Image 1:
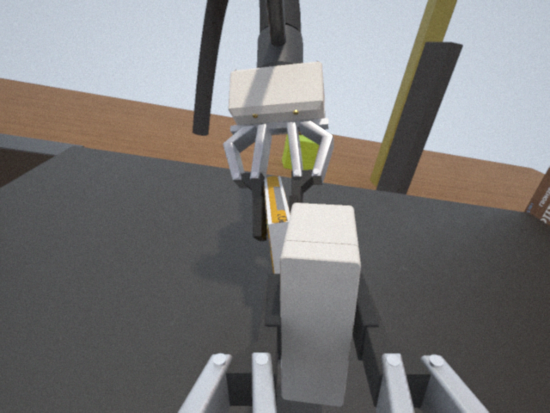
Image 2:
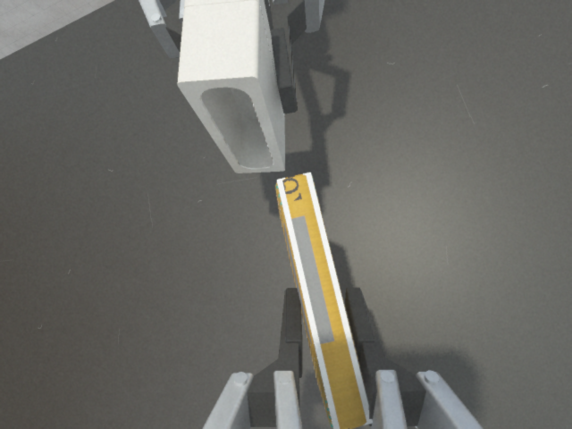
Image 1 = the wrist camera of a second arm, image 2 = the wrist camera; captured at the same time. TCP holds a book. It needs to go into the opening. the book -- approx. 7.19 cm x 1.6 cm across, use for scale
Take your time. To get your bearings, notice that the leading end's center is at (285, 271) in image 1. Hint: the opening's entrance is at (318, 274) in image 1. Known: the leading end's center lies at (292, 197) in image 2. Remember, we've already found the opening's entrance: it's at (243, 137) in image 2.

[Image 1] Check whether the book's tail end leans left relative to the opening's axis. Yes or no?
yes
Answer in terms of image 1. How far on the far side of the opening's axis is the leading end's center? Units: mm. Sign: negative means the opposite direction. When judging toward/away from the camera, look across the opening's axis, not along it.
20.8
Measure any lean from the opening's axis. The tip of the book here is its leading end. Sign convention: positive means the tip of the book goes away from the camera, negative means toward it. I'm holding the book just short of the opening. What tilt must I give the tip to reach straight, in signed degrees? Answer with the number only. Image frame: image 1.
6
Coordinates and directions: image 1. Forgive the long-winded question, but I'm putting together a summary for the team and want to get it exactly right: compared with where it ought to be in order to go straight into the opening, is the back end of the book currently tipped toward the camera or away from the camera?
Away
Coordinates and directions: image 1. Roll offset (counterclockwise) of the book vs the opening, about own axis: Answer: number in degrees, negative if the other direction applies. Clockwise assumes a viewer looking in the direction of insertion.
-6
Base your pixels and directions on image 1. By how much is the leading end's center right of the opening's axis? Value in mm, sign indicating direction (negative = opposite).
-19.7
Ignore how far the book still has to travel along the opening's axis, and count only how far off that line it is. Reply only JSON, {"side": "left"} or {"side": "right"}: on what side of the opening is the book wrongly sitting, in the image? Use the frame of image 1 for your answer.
{"side": "left"}
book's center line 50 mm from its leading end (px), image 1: (280, 236)
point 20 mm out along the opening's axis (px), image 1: (320, 253)
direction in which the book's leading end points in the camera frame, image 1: [0.07, 0.38, -0.92]
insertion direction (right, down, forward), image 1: [-0.14, 0.46, -0.88]
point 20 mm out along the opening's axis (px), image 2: (242, 176)
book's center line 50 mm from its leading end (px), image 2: (316, 297)
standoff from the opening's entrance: 24.6 mm
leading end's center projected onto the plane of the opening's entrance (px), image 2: (292, 152)
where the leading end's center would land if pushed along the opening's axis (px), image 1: (280, 298)
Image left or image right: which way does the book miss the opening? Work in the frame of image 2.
Image right
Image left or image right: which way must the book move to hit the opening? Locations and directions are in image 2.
Image left
